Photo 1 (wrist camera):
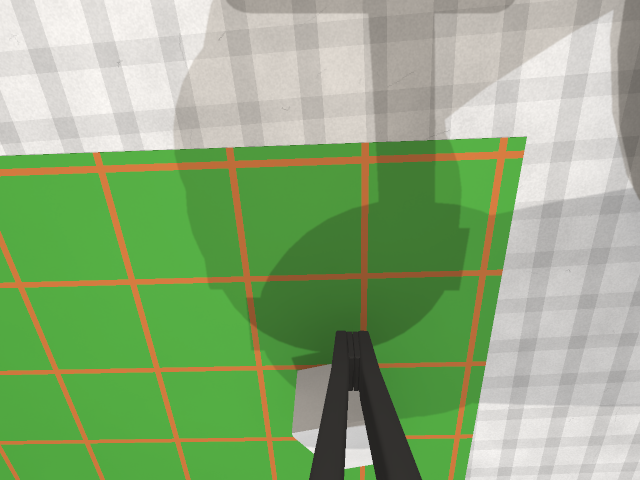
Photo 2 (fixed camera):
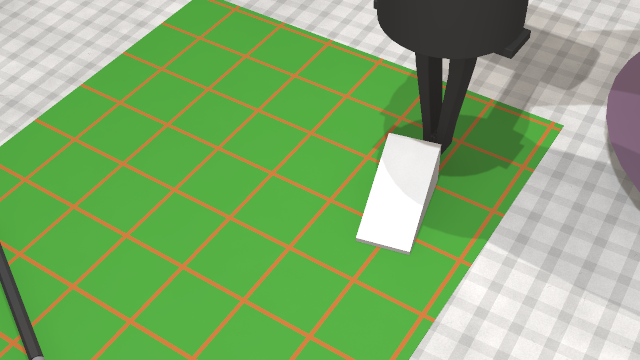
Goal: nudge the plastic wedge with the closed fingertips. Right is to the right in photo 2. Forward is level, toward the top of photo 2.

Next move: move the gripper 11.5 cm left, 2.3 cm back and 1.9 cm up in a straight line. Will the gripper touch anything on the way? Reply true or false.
true
